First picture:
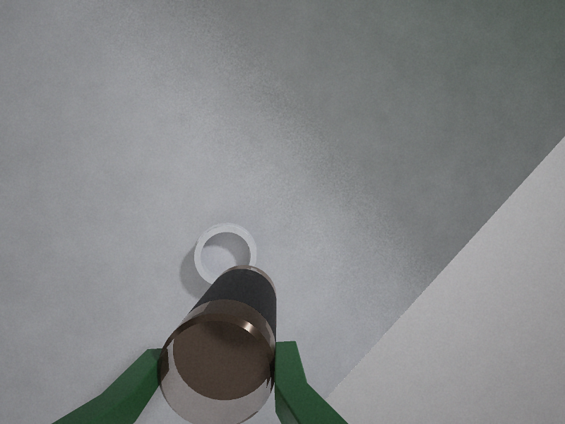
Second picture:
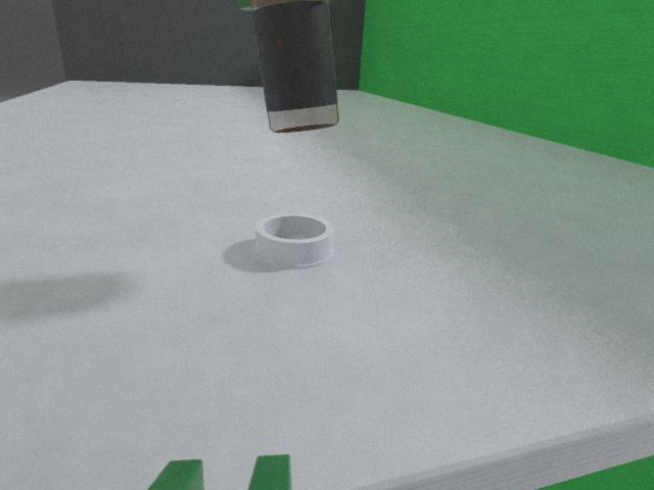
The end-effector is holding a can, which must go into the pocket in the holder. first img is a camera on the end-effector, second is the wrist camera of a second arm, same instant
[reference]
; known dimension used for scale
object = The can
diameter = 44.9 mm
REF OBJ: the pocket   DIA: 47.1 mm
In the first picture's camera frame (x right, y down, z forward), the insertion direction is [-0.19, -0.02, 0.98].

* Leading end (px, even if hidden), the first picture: (244, 296)
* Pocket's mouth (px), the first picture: (226, 256)
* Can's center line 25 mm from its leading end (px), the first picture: (238, 311)
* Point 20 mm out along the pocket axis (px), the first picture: (225, 260)
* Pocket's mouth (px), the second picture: (294, 227)
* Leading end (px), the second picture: (304, 128)
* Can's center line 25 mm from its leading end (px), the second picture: (299, 86)
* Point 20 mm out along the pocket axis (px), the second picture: (295, 201)
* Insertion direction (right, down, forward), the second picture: [-0.05, 0.91, 0.41]
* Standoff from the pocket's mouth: 75.8 mm
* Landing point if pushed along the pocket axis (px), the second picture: (301, 237)
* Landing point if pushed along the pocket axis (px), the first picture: (240, 270)
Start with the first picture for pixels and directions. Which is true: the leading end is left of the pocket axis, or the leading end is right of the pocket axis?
Right
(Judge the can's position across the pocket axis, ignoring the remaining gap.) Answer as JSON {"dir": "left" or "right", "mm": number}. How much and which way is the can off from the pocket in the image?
{"dir": "right", "mm": 13.2}
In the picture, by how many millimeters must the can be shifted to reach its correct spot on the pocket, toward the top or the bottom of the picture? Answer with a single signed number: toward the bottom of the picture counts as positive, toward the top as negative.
-14.1 mm
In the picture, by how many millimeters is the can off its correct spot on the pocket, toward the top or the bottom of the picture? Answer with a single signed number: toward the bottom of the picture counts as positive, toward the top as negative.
+14.1 mm
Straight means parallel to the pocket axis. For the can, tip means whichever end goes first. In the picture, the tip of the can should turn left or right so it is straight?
left
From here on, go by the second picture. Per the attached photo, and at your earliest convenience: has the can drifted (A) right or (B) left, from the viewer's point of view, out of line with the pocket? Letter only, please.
A
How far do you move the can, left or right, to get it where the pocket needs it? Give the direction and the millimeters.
4.9 mm left
